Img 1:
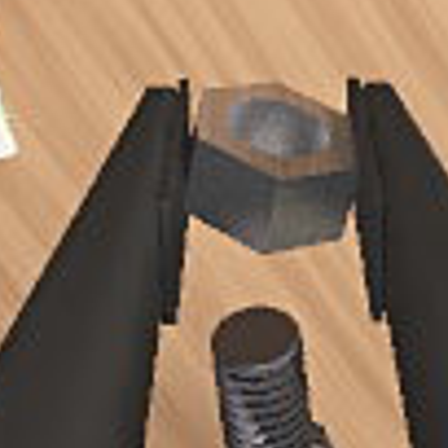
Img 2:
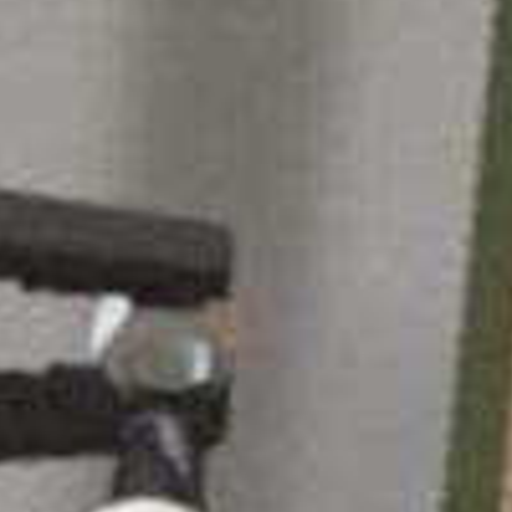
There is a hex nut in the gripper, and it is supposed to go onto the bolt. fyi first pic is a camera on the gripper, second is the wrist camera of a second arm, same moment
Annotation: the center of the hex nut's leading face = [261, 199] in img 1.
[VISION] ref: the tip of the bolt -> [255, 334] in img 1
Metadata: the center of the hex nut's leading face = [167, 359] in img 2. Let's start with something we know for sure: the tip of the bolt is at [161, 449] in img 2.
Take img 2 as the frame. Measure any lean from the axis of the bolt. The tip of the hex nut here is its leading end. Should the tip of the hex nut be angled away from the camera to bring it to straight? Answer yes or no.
no
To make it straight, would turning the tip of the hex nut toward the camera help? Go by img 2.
Yes
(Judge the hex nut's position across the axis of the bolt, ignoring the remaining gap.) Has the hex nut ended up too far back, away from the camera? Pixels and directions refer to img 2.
No
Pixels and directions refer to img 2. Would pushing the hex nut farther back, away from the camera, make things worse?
No
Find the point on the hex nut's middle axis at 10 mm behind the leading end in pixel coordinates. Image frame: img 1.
[278, 128]
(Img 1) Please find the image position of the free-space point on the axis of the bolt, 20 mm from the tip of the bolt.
[238, 199]
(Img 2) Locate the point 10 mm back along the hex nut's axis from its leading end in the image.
[170, 312]
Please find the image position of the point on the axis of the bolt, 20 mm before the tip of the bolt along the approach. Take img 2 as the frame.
[168, 376]
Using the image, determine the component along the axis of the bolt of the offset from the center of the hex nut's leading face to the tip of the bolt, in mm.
19.8 mm
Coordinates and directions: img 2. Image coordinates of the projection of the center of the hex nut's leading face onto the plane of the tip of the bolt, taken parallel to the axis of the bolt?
[160, 431]
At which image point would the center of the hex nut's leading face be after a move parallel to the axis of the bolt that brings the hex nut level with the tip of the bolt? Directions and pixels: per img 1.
[277, 334]
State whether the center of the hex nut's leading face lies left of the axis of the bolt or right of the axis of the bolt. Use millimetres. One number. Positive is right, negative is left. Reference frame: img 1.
2.8
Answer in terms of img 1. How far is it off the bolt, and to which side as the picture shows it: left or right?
2.8 mm to the right
